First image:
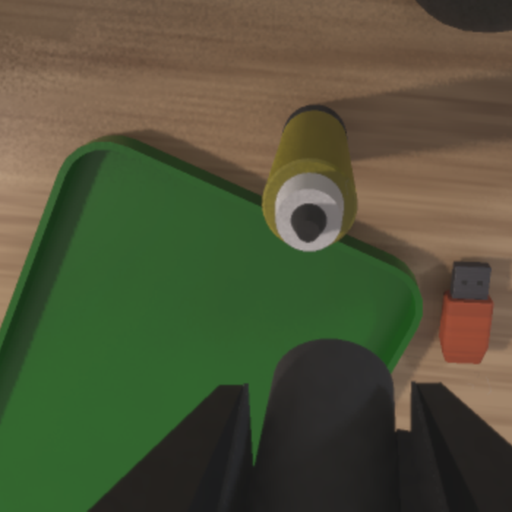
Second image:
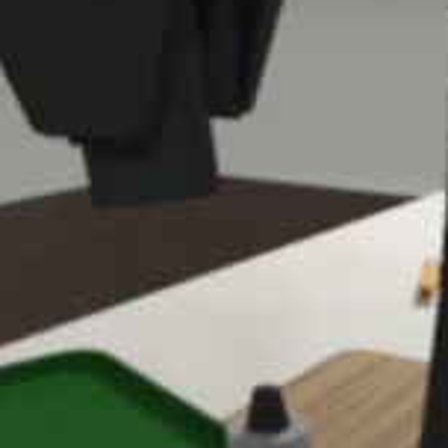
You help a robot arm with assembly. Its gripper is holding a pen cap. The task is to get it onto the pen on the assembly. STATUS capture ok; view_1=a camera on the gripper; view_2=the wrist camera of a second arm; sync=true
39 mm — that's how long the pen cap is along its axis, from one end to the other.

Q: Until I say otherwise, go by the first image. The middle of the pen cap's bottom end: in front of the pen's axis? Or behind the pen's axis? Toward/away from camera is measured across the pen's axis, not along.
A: behind
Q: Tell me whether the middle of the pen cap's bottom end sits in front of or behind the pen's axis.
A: behind
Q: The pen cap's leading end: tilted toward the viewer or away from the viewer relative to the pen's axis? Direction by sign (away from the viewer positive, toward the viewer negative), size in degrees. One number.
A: -8
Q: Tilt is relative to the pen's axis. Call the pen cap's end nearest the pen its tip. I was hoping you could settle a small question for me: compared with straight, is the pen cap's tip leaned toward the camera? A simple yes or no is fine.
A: Yes
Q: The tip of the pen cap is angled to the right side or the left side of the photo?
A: It is angled to the right side.
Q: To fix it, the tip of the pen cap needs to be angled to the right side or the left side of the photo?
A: It needs to be angled to the left side.
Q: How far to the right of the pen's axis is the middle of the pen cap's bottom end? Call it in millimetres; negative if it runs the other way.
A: 4.5
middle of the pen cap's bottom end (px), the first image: [332, 385]
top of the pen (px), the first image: [307, 231]
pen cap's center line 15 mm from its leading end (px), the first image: [325, 475]
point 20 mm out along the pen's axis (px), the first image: [304, 280]
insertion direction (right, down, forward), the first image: [0.02, -0.26, 0.97]
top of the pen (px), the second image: [266, 389]
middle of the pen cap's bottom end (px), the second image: [158, 200]
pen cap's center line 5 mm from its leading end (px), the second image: [151, 162]
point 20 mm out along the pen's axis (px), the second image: [258, 256]
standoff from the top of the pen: 27.4 mm
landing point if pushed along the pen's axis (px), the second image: [178, 385]
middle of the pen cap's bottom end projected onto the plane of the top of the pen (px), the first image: [330, 296]
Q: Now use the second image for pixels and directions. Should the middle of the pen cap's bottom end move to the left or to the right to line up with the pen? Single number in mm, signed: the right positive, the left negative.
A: 13.3
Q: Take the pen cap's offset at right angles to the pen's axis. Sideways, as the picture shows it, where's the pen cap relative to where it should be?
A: Too far left
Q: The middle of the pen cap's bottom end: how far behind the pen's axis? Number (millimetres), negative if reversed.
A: 4.0
